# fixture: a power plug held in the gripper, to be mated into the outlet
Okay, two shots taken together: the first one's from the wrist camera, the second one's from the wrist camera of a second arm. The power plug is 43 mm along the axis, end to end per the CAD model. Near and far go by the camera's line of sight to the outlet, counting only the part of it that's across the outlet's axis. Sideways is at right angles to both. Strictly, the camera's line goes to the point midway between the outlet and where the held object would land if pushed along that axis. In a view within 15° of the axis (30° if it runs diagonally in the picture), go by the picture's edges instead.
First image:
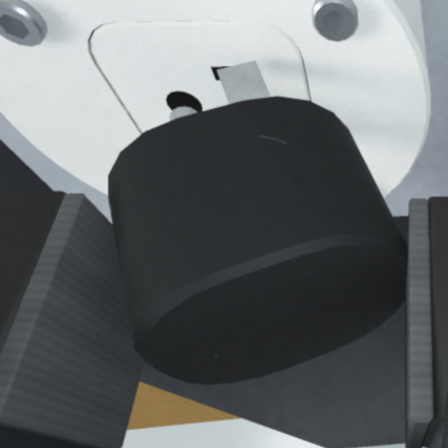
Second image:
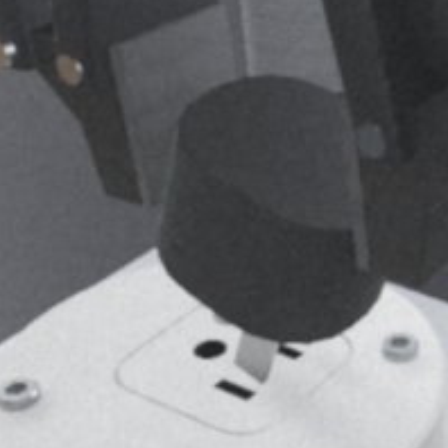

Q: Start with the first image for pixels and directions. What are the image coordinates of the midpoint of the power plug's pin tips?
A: (218, 107)
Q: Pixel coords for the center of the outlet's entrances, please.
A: (217, 103)
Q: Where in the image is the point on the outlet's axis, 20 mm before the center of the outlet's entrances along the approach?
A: (202, 192)
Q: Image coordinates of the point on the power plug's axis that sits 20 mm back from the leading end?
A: (248, 193)
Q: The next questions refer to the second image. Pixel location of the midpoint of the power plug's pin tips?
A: (251, 337)
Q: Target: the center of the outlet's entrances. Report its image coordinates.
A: (236, 359)
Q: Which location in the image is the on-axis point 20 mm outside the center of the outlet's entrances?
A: (223, 263)
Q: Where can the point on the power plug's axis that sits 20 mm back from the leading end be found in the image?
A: (274, 256)
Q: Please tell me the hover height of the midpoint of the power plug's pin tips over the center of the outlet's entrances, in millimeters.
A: 3.8
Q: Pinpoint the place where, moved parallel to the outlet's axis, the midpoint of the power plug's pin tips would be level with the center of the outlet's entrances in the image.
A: (253, 354)
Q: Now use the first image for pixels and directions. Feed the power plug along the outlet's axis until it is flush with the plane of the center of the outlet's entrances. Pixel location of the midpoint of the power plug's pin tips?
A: (221, 91)
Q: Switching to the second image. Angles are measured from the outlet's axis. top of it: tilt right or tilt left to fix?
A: left
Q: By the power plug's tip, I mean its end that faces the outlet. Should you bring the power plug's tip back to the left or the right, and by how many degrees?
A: The right, 14°
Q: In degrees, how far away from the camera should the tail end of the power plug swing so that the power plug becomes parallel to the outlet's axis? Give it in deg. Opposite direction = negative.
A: 14
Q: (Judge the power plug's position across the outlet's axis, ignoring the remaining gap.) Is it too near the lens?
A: No
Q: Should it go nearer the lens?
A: Yes
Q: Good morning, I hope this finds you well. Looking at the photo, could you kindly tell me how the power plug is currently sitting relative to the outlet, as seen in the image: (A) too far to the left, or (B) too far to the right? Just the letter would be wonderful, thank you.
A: B
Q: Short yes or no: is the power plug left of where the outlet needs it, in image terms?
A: No
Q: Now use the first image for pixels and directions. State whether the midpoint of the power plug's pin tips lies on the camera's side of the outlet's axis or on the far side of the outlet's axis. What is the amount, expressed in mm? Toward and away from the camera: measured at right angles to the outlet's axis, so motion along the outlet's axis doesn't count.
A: 3.1 mm to the camera's side
